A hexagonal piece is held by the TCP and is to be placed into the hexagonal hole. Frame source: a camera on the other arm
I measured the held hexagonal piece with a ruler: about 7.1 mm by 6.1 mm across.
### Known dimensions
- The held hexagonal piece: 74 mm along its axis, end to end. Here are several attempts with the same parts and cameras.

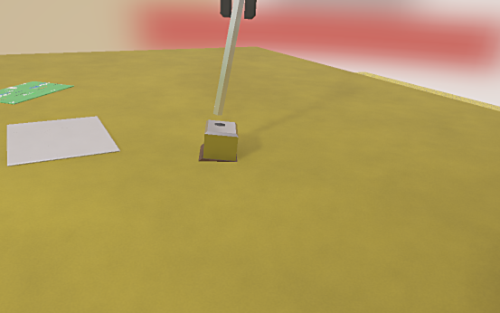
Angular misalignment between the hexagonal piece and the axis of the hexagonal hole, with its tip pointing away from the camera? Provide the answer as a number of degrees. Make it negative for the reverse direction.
-1
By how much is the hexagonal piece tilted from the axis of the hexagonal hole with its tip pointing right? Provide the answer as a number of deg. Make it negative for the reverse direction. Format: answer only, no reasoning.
-6
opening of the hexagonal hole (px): (220, 124)
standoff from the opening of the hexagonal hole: 6.9 mm

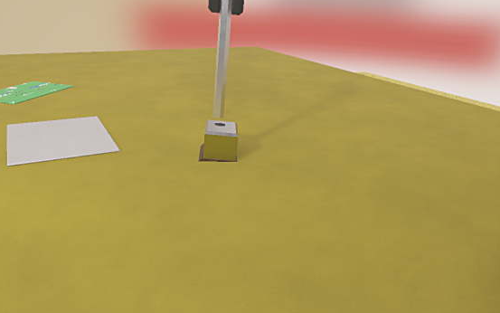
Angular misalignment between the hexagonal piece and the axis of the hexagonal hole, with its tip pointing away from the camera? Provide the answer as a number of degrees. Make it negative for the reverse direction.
-2
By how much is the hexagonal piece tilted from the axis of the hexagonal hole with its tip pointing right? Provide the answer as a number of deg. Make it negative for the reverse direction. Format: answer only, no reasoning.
1
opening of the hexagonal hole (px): (220, 124)
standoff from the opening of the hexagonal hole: 8.8 mm

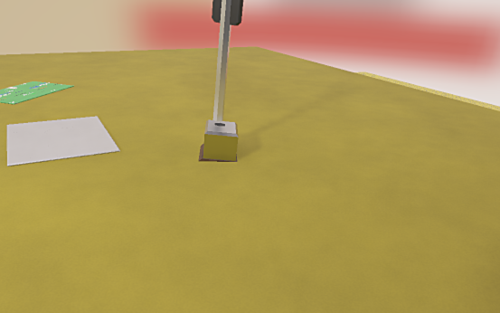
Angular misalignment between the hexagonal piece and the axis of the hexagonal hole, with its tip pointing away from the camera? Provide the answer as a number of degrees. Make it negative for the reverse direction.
0
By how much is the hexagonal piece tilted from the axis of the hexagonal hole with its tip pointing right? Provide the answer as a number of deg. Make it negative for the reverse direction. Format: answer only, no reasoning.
0
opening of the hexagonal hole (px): (220, 124)
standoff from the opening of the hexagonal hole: 2.9 mm

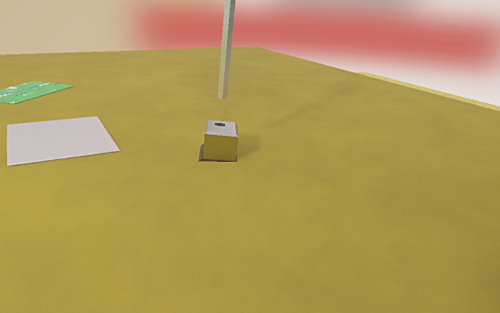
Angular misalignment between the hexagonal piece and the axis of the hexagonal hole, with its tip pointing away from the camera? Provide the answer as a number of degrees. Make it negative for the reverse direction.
0
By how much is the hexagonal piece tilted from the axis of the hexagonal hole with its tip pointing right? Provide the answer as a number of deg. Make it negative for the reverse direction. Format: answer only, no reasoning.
0
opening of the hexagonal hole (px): (220, 124)
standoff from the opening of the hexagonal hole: 17.9 mm

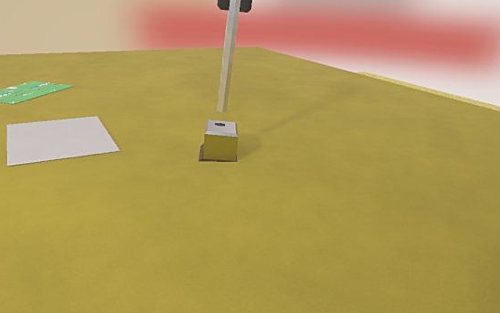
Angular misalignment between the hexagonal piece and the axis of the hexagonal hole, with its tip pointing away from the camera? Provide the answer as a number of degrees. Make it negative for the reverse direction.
0
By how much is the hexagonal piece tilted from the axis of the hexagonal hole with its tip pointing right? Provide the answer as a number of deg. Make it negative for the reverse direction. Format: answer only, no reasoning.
-2
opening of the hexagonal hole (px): (220, 124)
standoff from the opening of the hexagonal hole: 10.5 mm

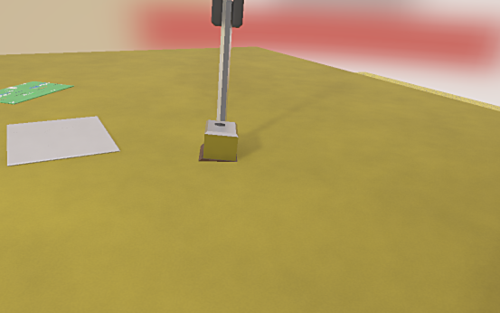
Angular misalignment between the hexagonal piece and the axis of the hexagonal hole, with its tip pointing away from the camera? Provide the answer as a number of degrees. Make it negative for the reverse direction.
-12
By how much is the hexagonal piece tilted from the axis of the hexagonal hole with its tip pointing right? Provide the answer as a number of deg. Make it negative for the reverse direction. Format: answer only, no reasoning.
2
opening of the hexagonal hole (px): (220, 124)
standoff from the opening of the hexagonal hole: 1.5 mm

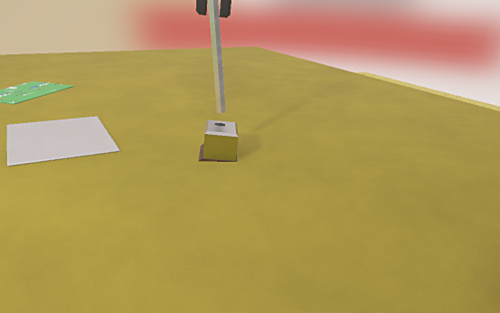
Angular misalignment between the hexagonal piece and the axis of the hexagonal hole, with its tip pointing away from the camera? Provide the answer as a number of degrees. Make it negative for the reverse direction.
-5
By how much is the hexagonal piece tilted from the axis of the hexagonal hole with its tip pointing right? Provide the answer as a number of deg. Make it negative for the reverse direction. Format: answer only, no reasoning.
9
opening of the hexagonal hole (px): (220, 124)
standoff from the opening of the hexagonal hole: 6.4 mm

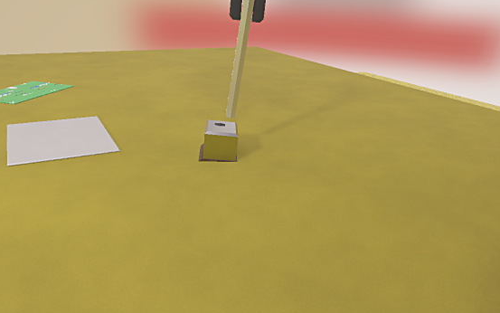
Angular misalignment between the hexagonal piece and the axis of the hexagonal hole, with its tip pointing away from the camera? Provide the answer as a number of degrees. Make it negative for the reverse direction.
7
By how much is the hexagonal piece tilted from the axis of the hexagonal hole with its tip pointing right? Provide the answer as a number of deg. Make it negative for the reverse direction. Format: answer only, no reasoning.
-3
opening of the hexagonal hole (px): (220, 124)
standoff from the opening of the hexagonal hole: 6.6 mm
